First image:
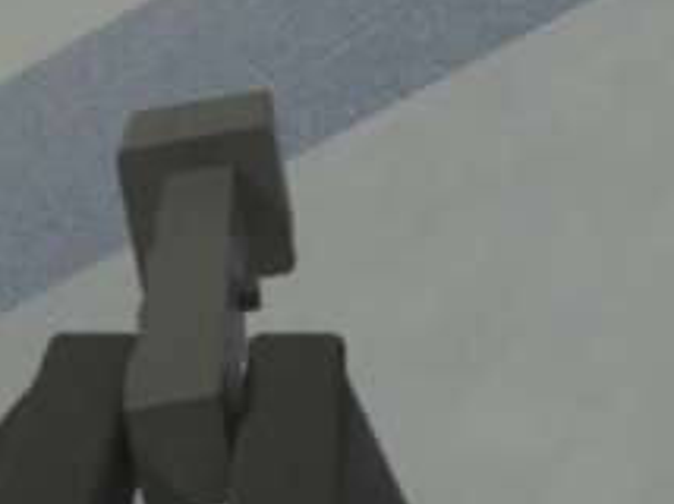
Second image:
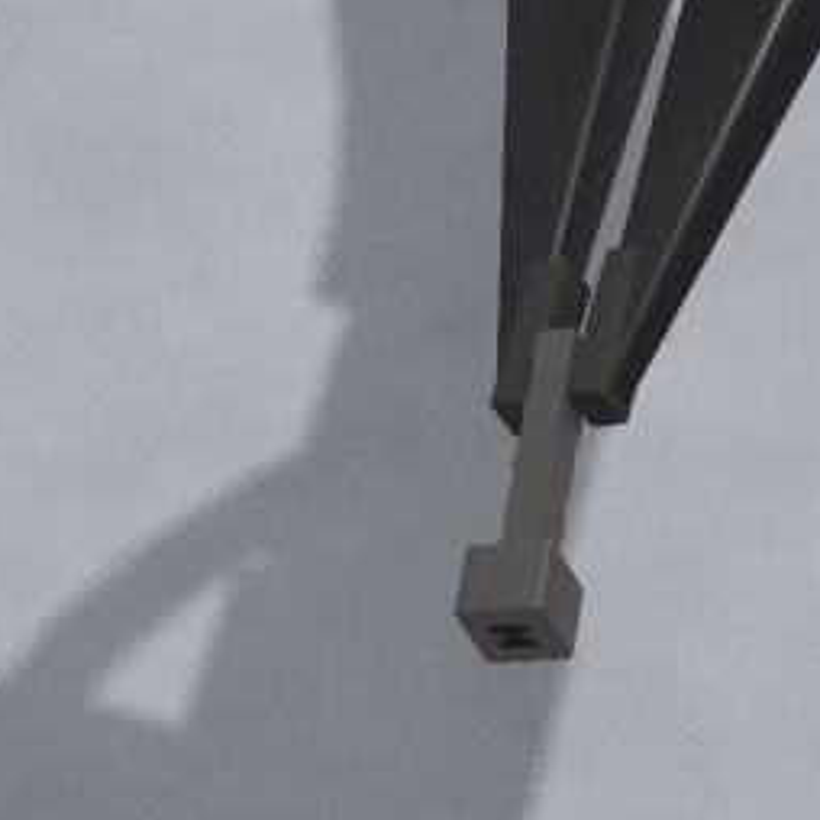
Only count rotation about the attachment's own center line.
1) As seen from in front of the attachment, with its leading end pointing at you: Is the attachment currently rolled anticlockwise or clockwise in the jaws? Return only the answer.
clockwise
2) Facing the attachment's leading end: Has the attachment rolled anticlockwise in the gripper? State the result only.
no
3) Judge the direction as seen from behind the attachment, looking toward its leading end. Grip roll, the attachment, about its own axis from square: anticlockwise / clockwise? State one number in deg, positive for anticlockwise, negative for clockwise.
+9
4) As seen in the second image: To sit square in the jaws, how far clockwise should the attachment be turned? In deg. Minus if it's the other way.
-9
